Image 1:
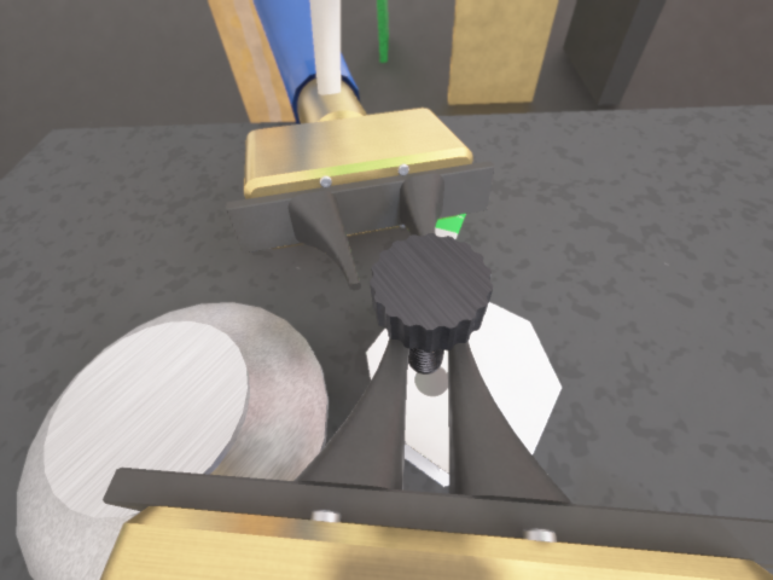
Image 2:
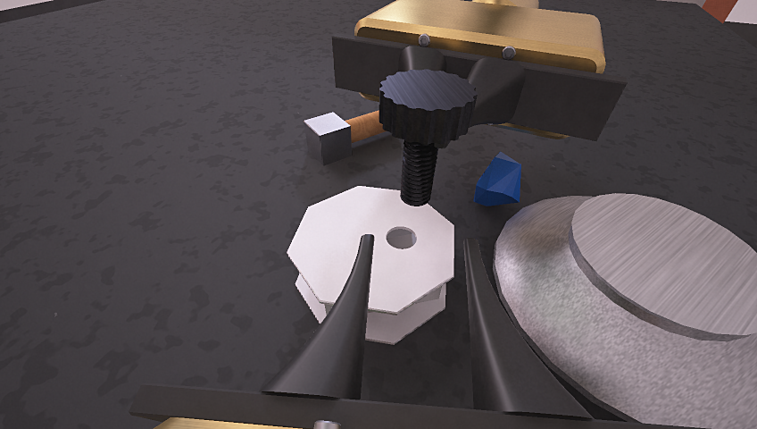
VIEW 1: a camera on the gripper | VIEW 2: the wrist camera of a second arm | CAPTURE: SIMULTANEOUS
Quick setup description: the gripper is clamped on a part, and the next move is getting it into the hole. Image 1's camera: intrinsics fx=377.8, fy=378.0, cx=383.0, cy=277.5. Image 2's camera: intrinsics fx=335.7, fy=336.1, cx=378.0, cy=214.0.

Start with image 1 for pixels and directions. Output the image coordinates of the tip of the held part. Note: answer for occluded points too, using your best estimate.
(424, 358)
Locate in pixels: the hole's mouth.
(431, 379)
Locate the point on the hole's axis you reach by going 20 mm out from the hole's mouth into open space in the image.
(434, 355)
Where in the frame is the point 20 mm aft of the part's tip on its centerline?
(427, 326)
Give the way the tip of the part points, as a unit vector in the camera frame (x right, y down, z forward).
[0.05, 0.62, 0.78]
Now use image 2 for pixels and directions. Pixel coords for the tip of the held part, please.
(415, 196)
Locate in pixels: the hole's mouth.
(401, 237)
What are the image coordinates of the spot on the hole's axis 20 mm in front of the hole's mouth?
(404, 202)
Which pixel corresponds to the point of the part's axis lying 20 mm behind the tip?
(420, 152)
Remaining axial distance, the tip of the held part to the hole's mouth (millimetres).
22 mm
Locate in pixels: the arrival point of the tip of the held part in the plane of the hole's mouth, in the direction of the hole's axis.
(410, 236)
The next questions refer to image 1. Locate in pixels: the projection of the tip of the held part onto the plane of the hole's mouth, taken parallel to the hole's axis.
(422, 384)
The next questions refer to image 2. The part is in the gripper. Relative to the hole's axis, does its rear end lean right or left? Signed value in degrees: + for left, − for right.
0
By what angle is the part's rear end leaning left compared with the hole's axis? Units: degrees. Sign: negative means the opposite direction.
0
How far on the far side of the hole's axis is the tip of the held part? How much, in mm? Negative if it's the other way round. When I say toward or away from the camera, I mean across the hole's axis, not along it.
1
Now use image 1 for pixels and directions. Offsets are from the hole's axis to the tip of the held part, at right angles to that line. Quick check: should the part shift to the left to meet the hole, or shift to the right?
It should shift to the right.
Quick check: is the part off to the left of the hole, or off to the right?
It's off to the left.
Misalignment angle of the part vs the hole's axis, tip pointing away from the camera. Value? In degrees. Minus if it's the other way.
0
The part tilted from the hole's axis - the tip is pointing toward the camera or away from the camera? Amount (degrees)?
0°
